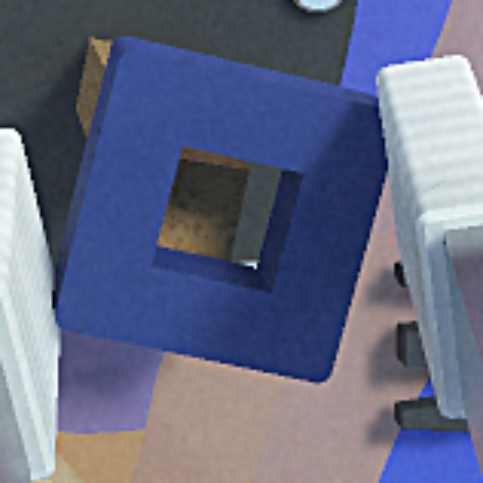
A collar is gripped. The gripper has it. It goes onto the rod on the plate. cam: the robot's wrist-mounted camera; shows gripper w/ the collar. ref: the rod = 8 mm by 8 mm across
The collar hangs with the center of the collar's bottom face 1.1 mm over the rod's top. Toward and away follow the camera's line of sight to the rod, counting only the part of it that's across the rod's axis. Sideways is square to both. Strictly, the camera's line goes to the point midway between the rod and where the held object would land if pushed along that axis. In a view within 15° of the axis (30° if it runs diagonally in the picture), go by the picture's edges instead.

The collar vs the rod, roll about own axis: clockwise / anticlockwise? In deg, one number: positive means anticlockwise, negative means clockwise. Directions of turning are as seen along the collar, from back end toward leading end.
-3.0

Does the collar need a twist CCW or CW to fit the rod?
It needs a 3.0° twist CCW.

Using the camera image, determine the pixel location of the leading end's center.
[214, 197]

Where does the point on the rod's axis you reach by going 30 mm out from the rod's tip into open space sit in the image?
[255, 332]

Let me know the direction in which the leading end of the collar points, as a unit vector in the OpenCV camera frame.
[-0.10, -0.17, 0.98]

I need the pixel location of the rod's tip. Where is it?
[189, 211]

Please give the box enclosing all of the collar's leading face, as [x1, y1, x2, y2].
[46, 32, 381, 356]

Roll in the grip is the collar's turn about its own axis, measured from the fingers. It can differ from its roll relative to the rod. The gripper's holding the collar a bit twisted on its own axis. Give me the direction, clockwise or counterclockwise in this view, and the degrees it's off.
Clockwise, 24.2°

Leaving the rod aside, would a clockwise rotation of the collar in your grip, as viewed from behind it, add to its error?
Yes

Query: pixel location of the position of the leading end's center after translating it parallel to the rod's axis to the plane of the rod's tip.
[211, 194]

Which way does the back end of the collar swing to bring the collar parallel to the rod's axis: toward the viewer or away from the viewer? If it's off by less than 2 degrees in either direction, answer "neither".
neither

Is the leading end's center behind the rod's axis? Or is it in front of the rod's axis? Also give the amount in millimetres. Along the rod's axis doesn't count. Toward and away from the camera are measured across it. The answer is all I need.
0.3 mm in front
